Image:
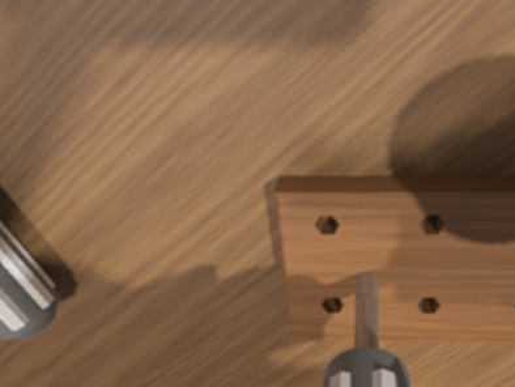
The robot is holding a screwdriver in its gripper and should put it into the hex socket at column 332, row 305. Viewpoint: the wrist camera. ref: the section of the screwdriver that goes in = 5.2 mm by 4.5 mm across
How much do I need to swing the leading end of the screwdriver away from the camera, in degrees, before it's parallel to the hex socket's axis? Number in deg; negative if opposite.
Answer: -3.7
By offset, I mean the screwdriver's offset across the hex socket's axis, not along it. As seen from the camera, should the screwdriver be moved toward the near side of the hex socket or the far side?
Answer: far
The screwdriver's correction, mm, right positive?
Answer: -7 mm
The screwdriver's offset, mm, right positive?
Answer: 7 mm
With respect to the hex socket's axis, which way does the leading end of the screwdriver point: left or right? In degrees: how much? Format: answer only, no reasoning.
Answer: 1.7° left
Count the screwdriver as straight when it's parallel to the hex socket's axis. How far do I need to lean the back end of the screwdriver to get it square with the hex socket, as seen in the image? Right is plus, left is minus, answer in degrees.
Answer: -1.7°
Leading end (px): (366, 280)
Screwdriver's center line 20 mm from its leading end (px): (366, 332)
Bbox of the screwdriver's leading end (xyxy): [356, 272, 377, 289]
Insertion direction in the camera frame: [0.03, -0.64, 0.77]
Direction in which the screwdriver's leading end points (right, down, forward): [0.00, -0.59, 0.81]
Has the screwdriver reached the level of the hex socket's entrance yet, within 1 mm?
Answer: Yes
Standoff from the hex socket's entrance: 0 mm
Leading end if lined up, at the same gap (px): (332, 306)
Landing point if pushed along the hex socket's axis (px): (366, 280)
